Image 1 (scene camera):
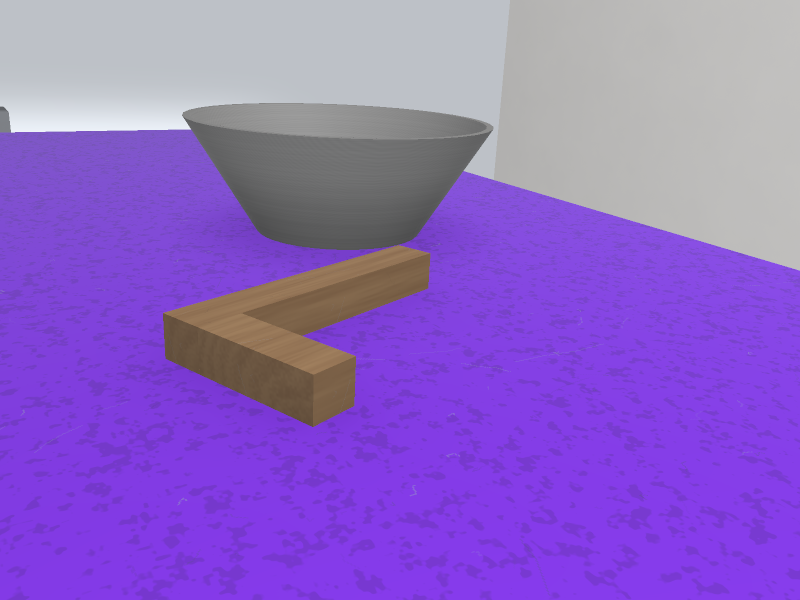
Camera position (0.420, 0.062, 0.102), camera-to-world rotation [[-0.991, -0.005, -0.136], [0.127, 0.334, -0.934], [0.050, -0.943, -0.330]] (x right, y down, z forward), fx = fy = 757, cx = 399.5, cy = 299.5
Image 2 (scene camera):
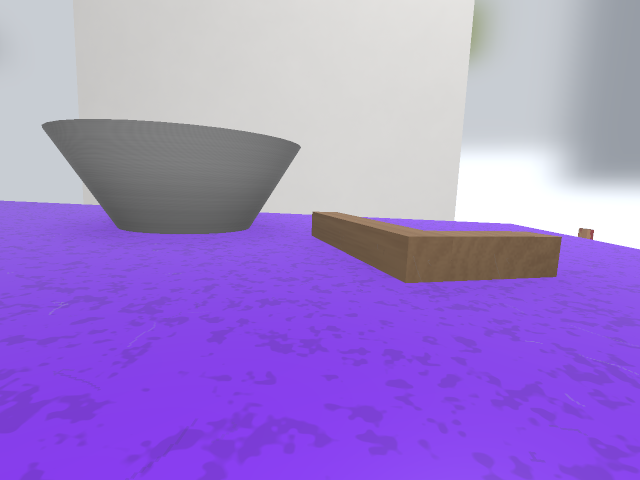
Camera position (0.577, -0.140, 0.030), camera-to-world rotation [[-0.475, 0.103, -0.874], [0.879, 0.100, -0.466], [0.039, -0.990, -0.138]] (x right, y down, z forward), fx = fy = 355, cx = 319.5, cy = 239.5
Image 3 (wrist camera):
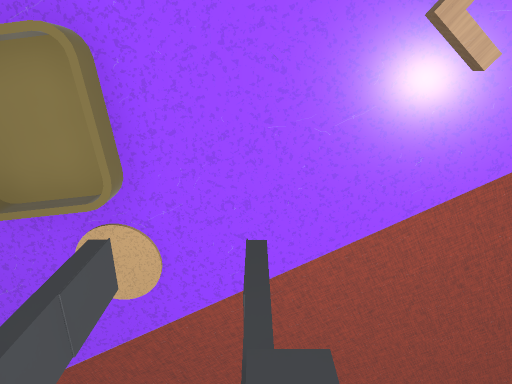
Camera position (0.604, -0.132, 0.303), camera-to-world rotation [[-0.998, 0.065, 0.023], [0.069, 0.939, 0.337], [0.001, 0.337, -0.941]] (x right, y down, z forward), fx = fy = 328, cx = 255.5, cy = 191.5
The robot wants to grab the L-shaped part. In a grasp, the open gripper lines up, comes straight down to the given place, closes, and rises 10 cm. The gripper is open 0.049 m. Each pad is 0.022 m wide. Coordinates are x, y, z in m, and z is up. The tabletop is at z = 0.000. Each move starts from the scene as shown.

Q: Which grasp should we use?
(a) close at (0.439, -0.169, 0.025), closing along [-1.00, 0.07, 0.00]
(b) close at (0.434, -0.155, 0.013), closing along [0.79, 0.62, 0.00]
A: (b)

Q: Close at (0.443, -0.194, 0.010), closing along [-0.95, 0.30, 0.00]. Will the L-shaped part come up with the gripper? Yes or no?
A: No

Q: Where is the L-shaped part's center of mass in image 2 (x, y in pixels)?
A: (391, 240)

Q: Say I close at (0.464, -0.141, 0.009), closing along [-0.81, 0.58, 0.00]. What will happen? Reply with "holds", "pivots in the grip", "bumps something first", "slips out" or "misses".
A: misses

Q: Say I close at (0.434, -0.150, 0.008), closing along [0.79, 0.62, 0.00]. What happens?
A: It's held firmly, and lifts cleanly.

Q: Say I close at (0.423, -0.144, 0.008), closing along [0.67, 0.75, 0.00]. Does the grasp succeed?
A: Yes.

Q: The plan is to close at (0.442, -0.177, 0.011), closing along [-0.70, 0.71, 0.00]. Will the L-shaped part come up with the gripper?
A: No
